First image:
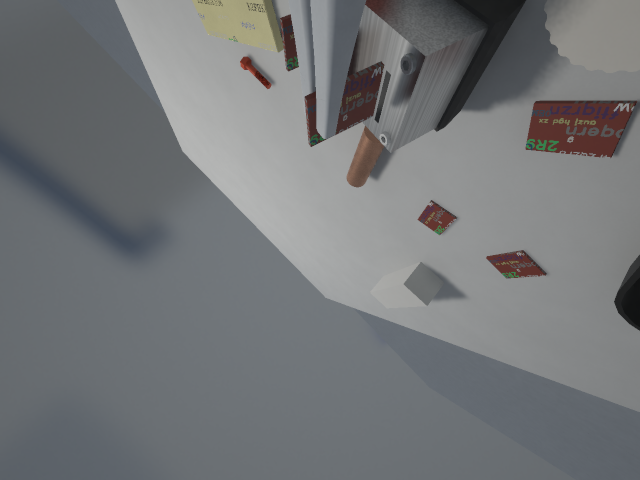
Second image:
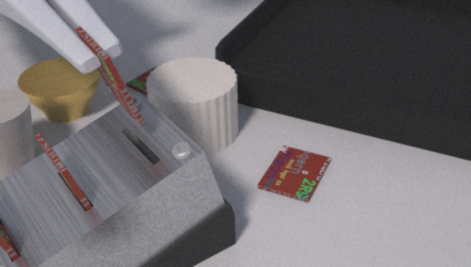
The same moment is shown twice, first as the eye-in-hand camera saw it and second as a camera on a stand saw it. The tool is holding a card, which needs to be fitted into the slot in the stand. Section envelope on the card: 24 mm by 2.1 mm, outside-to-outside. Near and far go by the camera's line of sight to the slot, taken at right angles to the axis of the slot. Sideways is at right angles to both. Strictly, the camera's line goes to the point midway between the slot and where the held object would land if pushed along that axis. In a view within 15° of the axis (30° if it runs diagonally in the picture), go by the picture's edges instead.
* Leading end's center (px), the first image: (377, 91)
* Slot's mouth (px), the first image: (381, 99)
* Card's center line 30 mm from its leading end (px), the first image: (312, 122)
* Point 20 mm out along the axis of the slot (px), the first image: (345, 117)
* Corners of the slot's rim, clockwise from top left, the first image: (386, 70), (391, 74), (378, 123), (374, 119)
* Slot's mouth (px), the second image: (140, 145)
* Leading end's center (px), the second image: (128, 108)
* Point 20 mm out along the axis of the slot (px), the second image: (119, 104)
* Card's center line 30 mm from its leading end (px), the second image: (93, 46)
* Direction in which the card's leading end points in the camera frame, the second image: [0.25, 0.64, 0.72]
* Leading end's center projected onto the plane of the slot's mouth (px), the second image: (136, 125)
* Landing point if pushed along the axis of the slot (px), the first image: (394, 83)
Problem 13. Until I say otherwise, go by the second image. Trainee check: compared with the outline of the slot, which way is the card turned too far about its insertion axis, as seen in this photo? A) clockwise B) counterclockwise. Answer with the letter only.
A
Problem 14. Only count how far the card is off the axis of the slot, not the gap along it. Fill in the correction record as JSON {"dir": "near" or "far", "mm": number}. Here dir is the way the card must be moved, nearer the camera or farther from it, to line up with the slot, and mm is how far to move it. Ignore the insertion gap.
{"dir": "near", "mm": 11.2}
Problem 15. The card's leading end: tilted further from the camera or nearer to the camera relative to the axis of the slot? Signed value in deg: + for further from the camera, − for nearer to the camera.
3.0
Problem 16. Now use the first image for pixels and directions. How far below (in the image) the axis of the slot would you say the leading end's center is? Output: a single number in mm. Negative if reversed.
-3.7
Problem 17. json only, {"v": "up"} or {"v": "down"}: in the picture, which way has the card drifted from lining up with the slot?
{"v": "up"}
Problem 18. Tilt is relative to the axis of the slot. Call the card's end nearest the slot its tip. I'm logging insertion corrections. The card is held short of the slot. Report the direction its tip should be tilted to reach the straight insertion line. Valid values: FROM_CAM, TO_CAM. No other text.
FROM_CAM
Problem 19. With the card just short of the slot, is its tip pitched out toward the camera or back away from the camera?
Out toward the camera
